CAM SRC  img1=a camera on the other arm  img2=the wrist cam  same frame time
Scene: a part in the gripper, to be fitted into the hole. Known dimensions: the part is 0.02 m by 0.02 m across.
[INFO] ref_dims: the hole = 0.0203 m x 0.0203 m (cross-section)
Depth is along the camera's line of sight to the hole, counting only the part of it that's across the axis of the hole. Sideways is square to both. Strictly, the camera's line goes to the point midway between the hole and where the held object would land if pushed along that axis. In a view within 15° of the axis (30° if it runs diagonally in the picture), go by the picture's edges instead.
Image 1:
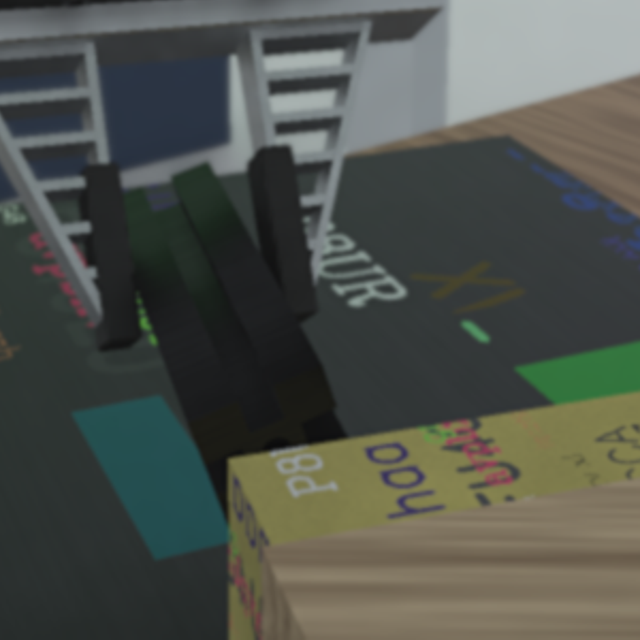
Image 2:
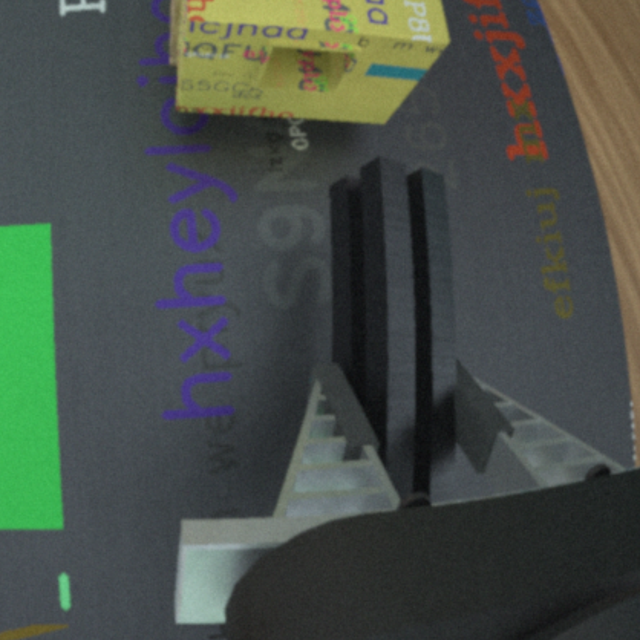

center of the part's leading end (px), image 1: [276, 450]
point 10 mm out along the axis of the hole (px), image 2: [308, 106]
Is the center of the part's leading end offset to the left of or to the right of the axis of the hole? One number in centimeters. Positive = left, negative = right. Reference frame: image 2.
-1.74
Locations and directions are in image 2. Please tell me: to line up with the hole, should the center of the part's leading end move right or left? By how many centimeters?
left, 1.74 cm
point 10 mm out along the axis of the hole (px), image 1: [445, 490]
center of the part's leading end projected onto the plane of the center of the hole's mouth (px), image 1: [335, 557]
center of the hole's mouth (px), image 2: [305, 70]
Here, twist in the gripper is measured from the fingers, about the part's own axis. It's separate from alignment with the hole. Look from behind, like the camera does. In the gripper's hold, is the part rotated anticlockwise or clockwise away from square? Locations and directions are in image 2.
It's rotated clockwise by 18 degrees.
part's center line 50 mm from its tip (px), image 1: [204, 295]
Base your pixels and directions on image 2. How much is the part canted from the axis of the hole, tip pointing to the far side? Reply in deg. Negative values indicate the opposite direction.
3
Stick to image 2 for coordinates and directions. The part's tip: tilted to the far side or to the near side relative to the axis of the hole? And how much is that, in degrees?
far side, 3°
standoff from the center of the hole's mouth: 2.77 cm
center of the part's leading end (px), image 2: [386, 179]
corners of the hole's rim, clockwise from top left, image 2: [273, 46], [356, 53], [333, 92], [258, 87]
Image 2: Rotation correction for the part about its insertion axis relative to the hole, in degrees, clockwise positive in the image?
-18
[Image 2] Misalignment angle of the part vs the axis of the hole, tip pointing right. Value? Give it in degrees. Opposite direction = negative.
1
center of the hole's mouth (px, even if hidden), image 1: [472, 529]
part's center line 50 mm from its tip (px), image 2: [393, 394]
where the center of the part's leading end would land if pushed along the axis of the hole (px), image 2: [374, 77]
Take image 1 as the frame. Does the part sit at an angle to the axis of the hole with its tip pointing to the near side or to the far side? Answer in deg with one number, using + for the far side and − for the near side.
1
